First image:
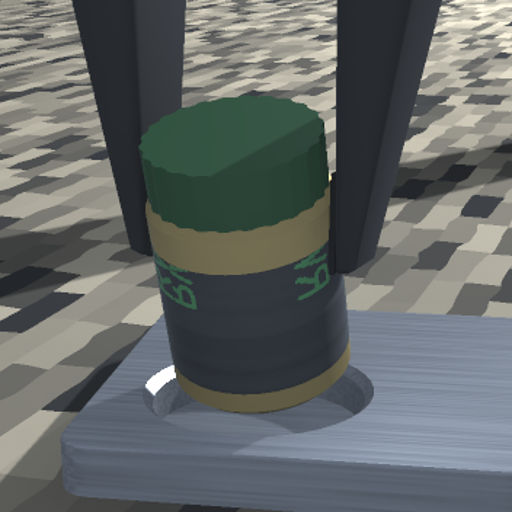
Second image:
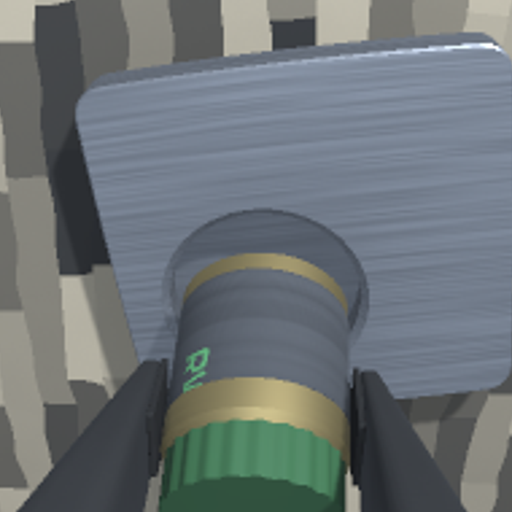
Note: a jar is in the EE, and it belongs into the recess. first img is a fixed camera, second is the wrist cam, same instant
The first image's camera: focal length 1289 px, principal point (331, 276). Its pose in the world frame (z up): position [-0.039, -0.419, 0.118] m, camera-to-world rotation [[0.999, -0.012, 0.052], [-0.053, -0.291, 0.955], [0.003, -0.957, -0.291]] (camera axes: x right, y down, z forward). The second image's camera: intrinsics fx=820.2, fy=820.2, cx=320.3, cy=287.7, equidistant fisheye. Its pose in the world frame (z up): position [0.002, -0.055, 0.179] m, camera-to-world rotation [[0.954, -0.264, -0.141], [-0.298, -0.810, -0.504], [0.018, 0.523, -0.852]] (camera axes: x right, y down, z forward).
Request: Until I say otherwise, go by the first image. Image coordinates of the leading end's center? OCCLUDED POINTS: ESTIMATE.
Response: (263, 365)

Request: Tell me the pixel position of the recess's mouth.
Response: (258, 389)

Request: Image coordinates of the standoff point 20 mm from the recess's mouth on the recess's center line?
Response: (257, 303)

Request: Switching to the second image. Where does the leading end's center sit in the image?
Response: (265, 305)

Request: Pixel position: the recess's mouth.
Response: (264, 303)

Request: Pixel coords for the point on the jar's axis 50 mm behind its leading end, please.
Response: (253, 493)

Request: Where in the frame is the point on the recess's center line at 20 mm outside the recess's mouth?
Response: (261, 351)

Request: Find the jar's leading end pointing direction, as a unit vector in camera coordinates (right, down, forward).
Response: [0.00, -0.73, 0.68]

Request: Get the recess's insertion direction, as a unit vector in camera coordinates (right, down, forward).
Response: [-0.02, -0.52, 0.85]

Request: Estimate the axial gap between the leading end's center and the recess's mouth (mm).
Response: 4.8 mm

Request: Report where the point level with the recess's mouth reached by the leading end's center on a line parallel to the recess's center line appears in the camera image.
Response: (266, 294)

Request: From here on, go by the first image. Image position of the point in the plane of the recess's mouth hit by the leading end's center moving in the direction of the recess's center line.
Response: (264, 385)

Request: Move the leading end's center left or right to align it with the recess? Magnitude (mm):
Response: Left, 1.1 mm

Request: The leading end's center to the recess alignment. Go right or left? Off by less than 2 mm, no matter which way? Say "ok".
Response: ok

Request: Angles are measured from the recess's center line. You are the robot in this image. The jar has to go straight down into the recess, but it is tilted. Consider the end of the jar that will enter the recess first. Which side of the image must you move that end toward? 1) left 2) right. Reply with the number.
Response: 1

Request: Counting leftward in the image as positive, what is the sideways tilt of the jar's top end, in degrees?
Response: 6°

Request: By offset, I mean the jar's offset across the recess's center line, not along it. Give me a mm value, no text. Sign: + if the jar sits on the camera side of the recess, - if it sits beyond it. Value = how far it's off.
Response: -2.3

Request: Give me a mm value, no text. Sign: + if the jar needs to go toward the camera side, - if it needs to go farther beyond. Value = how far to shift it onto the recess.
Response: 2.3

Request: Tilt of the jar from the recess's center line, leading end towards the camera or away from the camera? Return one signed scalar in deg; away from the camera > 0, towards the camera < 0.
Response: +14

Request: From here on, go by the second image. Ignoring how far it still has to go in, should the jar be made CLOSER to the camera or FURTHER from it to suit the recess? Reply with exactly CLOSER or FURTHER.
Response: FURTHER

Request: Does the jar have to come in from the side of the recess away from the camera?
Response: No
